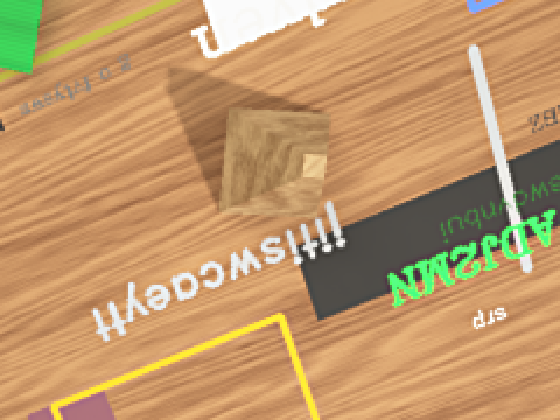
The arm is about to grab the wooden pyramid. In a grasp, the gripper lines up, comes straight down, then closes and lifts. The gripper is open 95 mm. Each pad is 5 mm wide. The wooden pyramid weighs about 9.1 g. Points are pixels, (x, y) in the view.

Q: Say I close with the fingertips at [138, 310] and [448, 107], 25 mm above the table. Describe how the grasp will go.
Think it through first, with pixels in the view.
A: Way in: clear.
The fingers overlap it by 9 mm from their tips.
They meet a corner or a slope.
That's too steep for friction to hold.
Answer: It slips out as the fingers close.
